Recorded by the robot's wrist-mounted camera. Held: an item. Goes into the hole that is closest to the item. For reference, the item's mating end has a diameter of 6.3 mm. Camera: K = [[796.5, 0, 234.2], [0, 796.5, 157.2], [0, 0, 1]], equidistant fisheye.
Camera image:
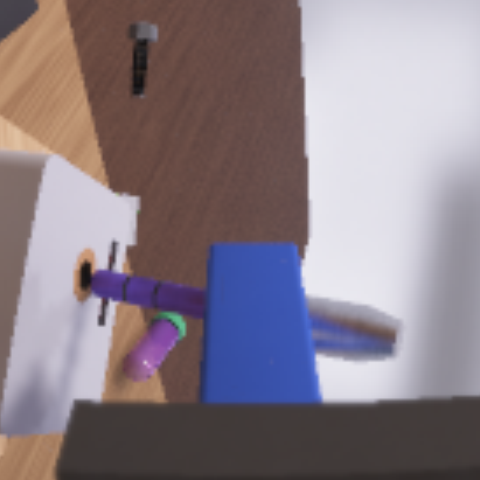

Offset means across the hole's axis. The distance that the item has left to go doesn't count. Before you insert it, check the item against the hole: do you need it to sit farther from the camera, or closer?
Closer
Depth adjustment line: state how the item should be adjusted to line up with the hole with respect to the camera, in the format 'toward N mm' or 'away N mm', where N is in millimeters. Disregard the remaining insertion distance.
toward 3.0 mm
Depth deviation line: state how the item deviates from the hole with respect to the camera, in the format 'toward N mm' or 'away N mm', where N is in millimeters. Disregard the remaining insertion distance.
away 3.0 mm
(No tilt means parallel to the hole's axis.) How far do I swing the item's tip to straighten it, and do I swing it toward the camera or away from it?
10°, toward the camera
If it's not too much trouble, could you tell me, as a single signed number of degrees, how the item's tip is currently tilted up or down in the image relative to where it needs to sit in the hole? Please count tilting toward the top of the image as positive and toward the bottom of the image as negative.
+3°
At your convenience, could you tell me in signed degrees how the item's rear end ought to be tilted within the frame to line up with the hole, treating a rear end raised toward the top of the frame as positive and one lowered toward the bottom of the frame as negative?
+3°
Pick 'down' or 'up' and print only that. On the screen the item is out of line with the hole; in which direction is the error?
down
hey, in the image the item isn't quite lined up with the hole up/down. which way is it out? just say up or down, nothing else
down
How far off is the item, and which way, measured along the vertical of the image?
1.2 mm toward the bottom
